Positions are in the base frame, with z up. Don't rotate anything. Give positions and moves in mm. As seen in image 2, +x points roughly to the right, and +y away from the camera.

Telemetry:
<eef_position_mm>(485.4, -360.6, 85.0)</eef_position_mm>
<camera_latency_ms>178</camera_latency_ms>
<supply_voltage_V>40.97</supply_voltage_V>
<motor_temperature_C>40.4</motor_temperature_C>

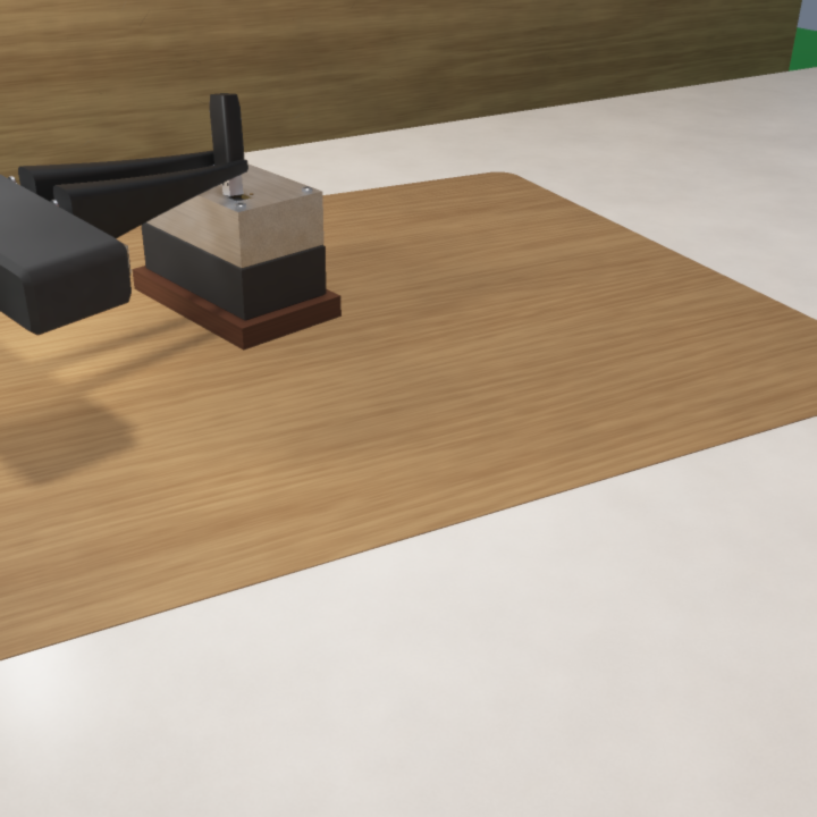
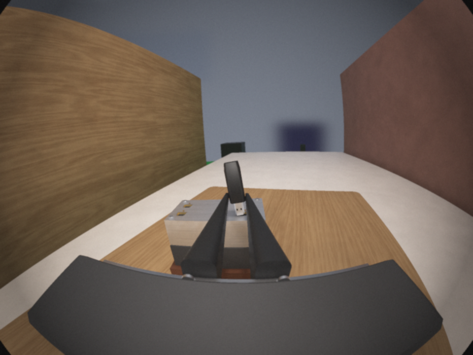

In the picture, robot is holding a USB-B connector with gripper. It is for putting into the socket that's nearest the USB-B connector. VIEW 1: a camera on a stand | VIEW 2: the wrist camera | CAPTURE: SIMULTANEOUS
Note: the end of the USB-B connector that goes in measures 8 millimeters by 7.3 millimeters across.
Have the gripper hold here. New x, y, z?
(485.4, -360.6, 85.0)
